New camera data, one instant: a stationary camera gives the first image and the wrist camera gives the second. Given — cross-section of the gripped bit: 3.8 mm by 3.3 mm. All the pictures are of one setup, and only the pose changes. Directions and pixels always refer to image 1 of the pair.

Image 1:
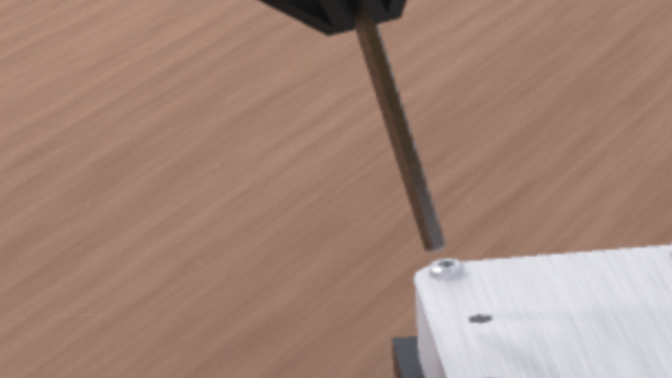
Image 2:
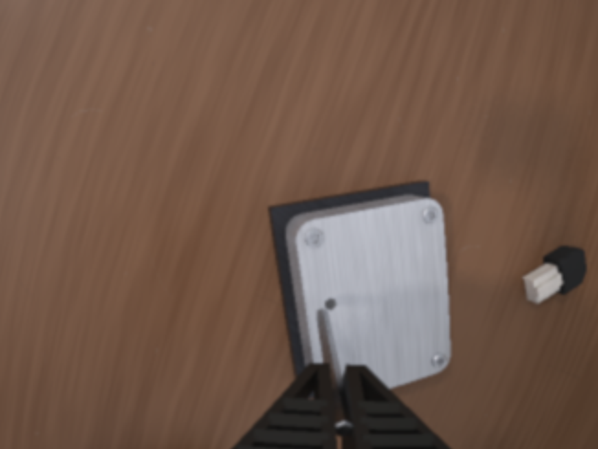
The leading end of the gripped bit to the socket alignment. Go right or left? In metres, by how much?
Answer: 0.0066 m right
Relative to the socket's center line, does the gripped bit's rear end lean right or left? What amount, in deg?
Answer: 14° left
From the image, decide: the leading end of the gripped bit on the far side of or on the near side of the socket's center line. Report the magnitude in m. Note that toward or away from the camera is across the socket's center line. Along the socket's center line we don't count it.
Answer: 0.0016 m to the far side
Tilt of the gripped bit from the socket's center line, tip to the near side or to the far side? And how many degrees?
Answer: 2° to the far side
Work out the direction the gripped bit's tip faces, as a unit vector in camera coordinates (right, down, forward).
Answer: [0.28, 0.90, 0.33]

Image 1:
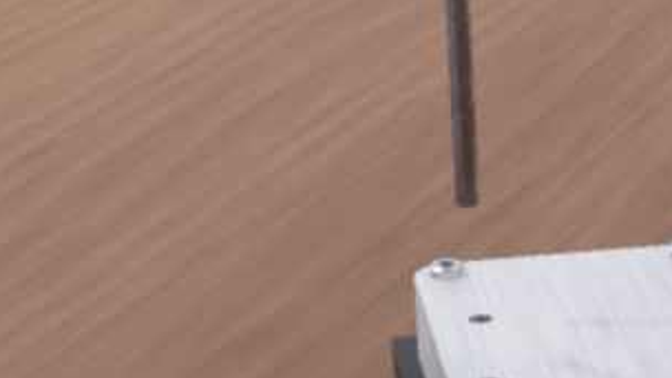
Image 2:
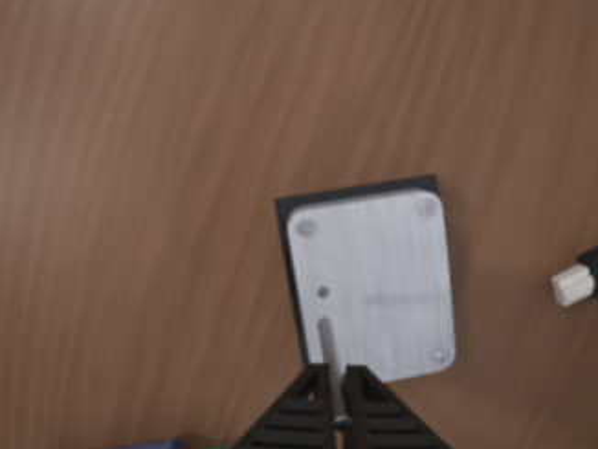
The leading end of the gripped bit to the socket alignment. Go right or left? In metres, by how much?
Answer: 0.0012 m right
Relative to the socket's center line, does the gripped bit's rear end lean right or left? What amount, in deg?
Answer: 0°
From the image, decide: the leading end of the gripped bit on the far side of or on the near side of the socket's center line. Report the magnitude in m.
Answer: 0.0031 m to the near side
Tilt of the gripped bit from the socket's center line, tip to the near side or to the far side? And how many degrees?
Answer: 1° to the near side
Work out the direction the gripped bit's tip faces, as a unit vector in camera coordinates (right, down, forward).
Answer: [0.05, 0.96, 0.29]

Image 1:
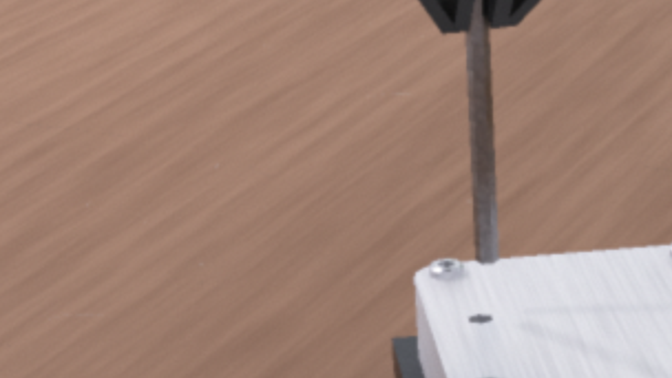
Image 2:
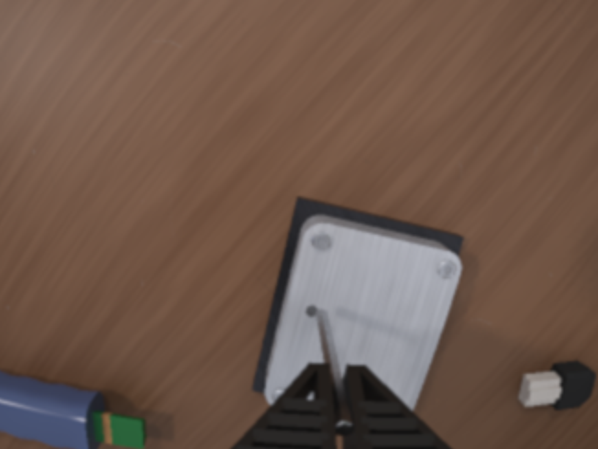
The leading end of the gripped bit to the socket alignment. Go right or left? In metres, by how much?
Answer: 0.0015 m left
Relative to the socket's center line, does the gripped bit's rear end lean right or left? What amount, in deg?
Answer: 0°
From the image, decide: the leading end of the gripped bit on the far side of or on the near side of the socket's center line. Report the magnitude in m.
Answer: 0.0030 m to the far side
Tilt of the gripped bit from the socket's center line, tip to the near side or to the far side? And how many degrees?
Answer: 0°
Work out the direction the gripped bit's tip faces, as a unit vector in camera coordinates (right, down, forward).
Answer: [0.05, 0.95, 0.31]

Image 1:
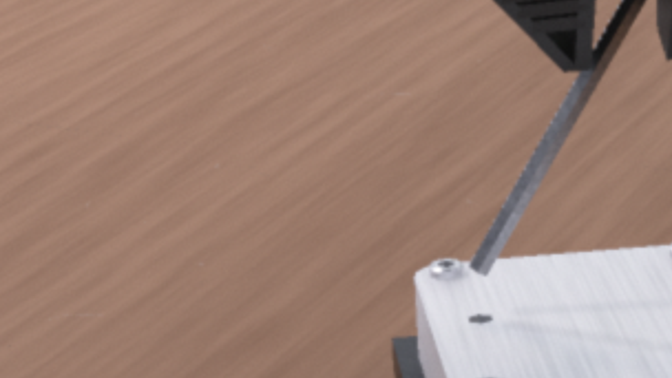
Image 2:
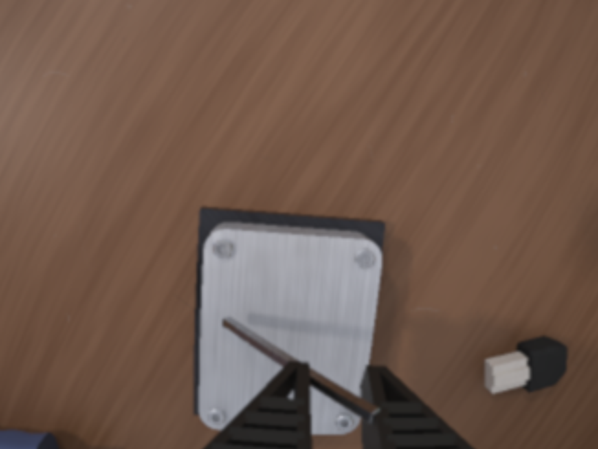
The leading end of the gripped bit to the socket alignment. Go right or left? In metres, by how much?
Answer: 0.0001 m right
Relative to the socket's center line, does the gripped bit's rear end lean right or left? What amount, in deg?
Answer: 32° right
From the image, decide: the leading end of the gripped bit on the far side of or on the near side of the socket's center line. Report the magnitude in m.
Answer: 0.0030 m to the far side
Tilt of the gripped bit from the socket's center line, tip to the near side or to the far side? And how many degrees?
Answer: 4° to the near side
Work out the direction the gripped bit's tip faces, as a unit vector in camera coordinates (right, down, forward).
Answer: [-0.48, 0.85, 0.21]

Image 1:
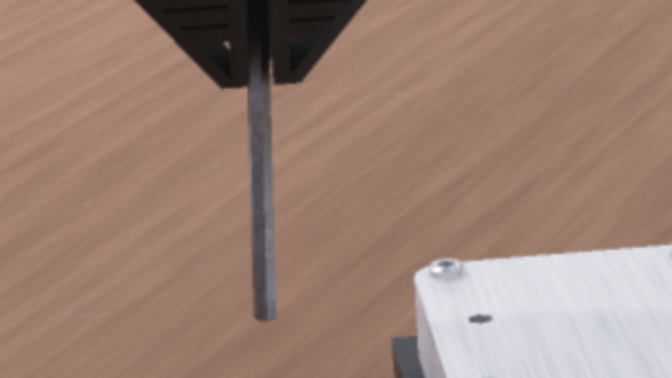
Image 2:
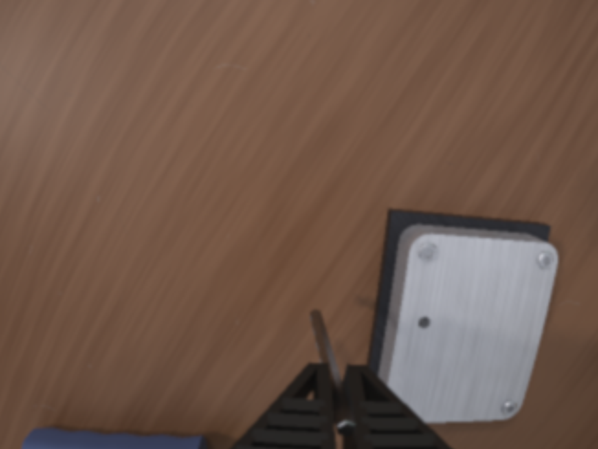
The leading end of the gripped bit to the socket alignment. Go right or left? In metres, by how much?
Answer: 0.0345 m right
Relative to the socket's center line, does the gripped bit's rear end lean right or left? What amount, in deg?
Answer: 2° right
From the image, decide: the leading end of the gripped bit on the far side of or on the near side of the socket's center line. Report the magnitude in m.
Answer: 0.0007 m to the near side
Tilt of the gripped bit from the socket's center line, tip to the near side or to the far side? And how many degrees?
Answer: 1° to the near side
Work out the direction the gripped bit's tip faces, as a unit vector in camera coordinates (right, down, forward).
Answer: [0.01, 0.96, 0.30]

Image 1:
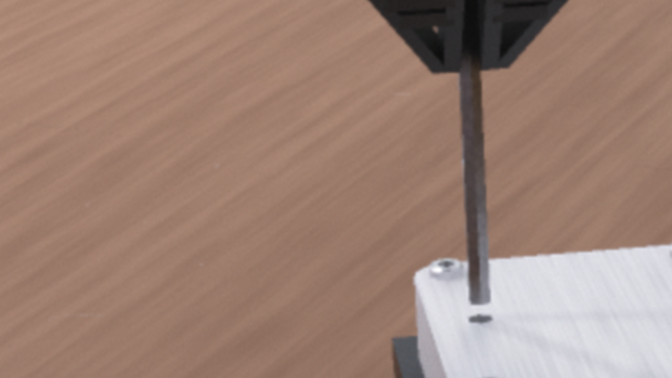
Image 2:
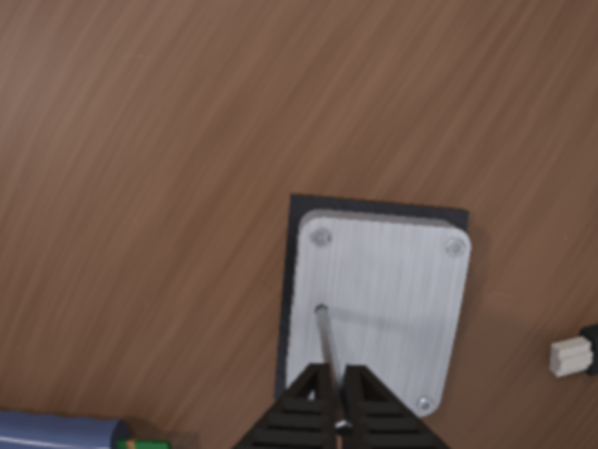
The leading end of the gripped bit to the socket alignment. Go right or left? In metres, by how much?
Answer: 0.0000 m
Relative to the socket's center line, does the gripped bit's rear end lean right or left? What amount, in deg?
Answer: 0°
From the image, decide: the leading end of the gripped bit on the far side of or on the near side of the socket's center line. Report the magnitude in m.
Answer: 0.0000 m
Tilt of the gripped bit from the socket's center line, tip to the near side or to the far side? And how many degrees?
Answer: 0°
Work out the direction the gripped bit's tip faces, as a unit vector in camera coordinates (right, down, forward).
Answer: [0.05, 0.95, 0.31]
